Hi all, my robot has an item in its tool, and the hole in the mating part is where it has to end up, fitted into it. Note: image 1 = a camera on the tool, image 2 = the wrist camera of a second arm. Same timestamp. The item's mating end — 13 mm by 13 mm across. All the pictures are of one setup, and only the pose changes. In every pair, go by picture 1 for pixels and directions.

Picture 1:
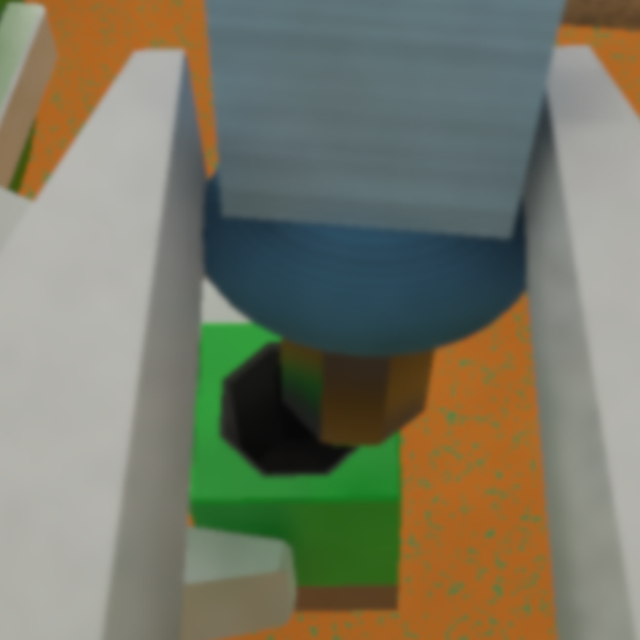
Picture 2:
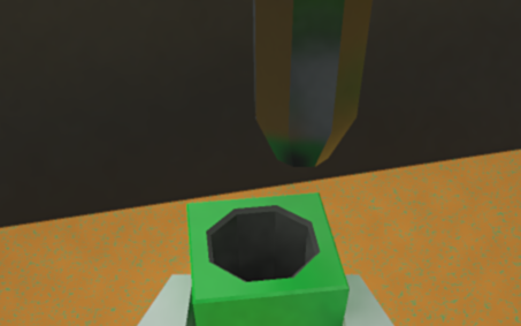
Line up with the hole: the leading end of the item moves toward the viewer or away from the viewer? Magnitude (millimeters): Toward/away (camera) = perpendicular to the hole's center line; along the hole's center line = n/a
Away, 6.9 mm
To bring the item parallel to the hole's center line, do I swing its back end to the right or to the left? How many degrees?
Left, 3°
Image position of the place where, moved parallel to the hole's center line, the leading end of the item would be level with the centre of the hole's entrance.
(354, 461)

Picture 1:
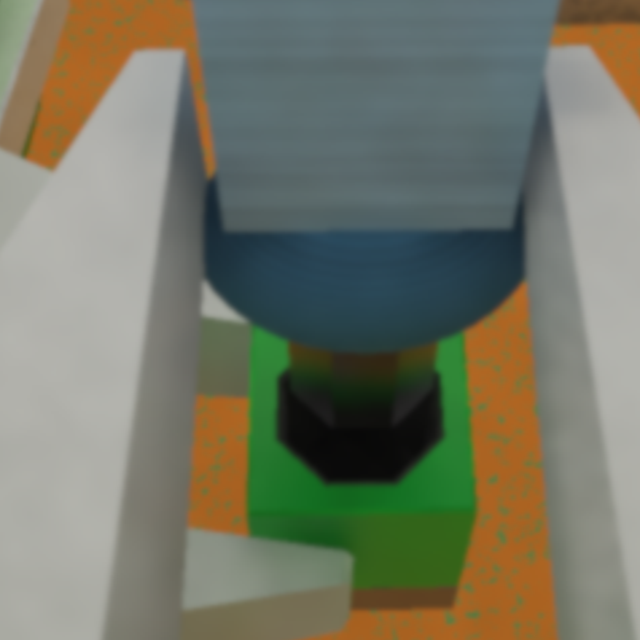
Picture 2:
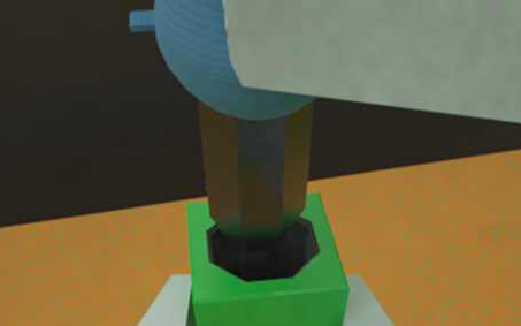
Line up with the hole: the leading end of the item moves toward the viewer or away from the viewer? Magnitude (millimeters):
Toward, 0.9 mm
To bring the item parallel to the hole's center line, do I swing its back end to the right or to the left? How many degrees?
0°
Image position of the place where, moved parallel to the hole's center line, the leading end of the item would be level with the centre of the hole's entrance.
(360, 398)

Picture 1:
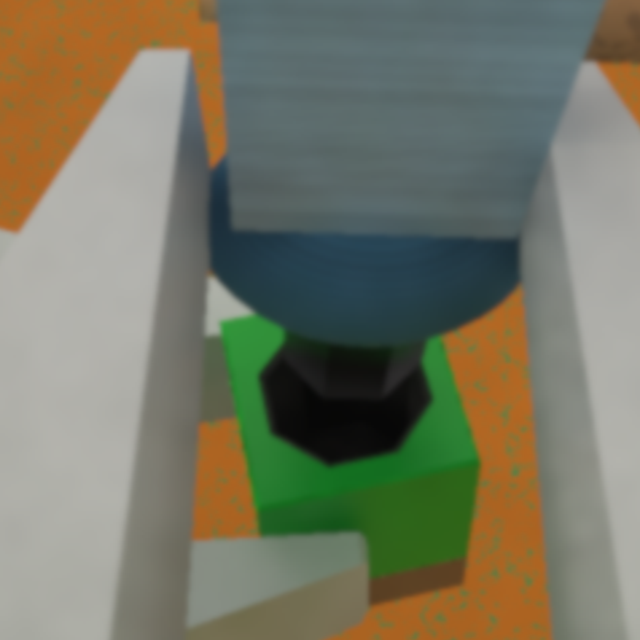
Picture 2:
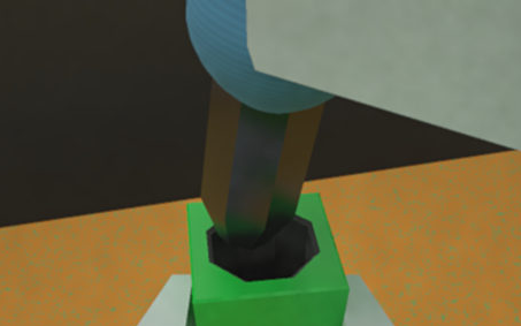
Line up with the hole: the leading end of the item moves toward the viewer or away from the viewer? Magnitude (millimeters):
Toward, 2.8 mm
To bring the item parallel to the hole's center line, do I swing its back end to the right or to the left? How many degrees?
Left, 4°
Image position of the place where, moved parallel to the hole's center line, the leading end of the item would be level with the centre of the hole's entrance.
(350, 362)

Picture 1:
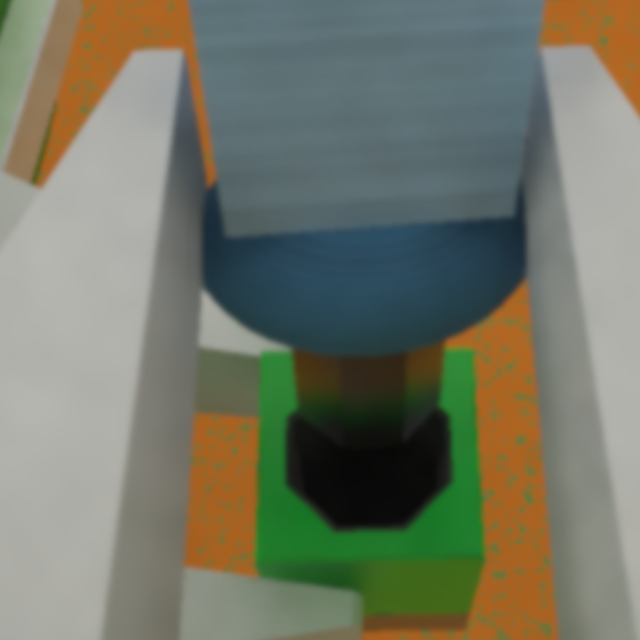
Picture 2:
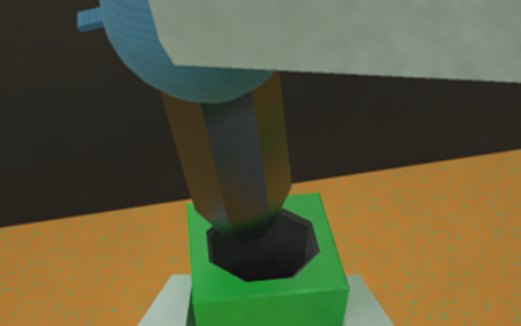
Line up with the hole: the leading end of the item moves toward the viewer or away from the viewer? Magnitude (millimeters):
Toward, 2.1 mm
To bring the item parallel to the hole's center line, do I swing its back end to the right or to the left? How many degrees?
0°
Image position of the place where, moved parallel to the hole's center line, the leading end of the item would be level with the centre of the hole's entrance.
(367, 428)
